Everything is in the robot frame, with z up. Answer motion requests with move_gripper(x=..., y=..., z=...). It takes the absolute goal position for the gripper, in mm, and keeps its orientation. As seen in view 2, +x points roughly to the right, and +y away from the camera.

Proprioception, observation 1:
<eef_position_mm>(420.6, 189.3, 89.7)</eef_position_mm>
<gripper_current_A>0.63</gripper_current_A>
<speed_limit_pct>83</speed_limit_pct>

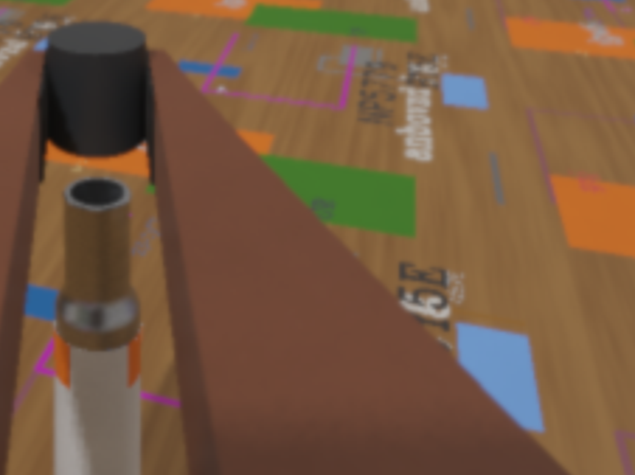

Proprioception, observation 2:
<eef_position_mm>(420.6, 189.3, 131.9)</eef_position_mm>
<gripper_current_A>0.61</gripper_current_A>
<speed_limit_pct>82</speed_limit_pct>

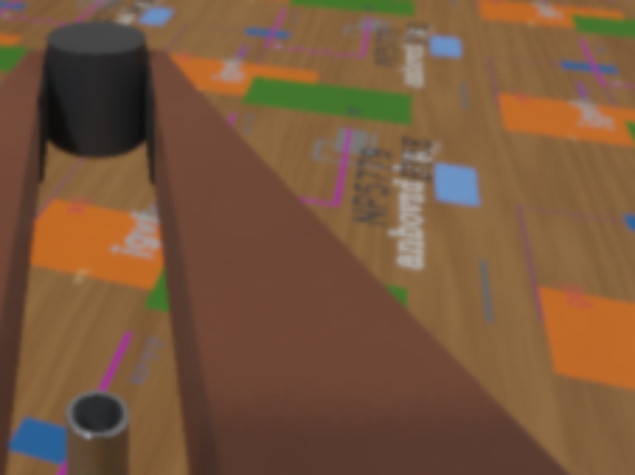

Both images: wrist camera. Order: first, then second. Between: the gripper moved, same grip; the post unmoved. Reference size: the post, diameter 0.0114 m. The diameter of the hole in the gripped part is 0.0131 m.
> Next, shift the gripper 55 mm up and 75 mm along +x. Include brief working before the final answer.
Now at (420.6, 189.3, 131.9)
Move by (75.0, 0.0, 55.0)
x: 420.6 + 75.0 = 495.6
y: 189.3 + 0.0 = 189.3
z: 131.9 + 55.0 = 186.9
Answer: move_gripper(x=495.6, y=189.3, z=186.9)
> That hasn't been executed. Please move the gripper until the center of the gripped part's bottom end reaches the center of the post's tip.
move_gripper(x=420.6, y=188.6, z=80.2)
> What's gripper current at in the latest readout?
0.61 A
